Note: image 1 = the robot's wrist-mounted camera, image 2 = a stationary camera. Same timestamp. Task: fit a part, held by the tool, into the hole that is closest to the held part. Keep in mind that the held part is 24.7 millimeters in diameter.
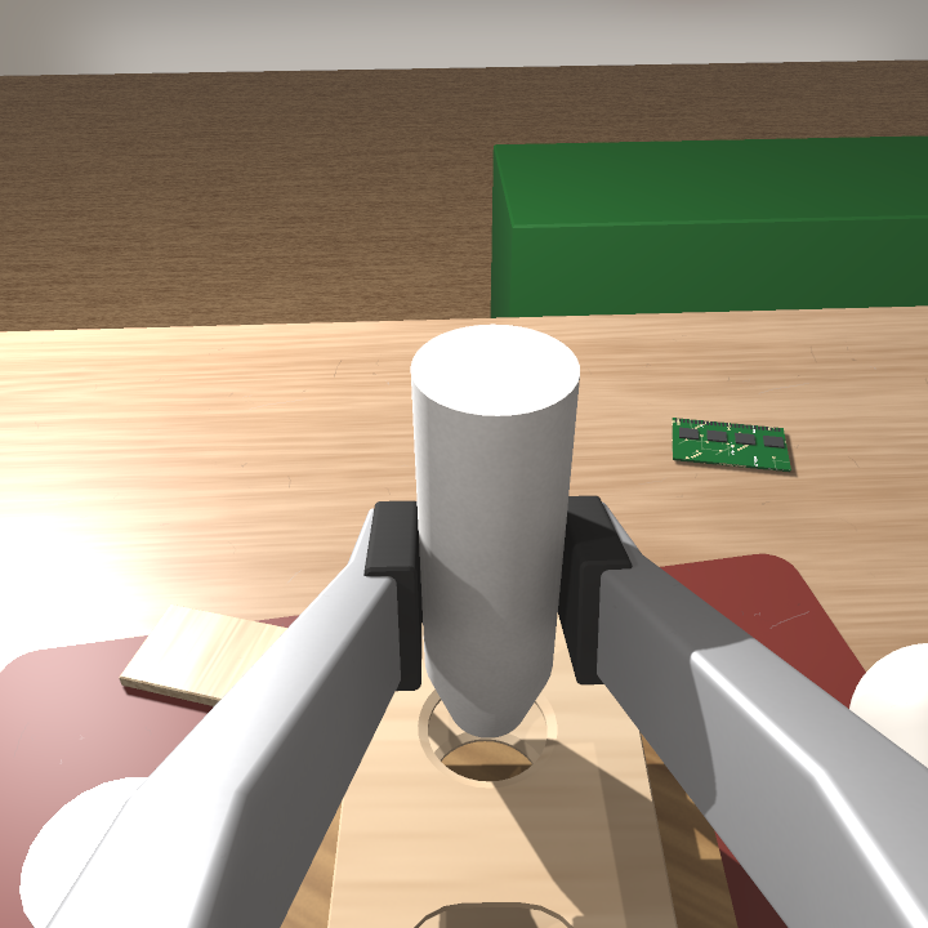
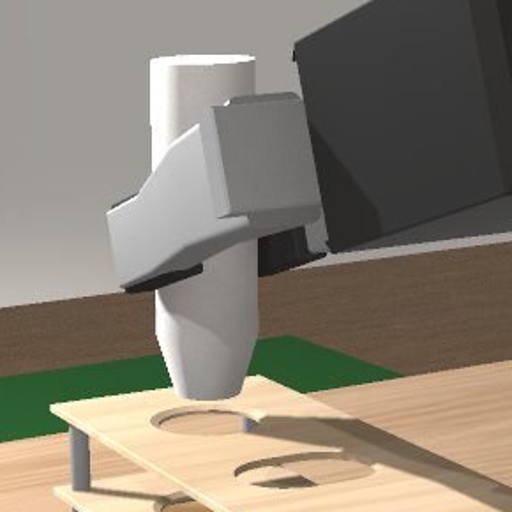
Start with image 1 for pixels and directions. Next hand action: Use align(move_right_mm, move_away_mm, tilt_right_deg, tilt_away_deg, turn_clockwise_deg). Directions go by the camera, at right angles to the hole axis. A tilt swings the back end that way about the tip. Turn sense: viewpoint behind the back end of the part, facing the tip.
align(0.1, 0.0, 0, 1, 0)
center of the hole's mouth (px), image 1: (487, 725)
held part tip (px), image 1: (487, 704)
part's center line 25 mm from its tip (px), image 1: (489, 622)
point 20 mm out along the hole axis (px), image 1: (488, 662)
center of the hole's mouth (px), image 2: (209, 419)
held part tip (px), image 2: (208, 392)
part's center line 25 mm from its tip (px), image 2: (206, 292)
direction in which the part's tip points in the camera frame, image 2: [0.03, 0.97, 0.22]
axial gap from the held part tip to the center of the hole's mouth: 6.9 mm
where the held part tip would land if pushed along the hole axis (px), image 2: (209, 419)
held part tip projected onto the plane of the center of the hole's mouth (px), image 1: (487, 725)
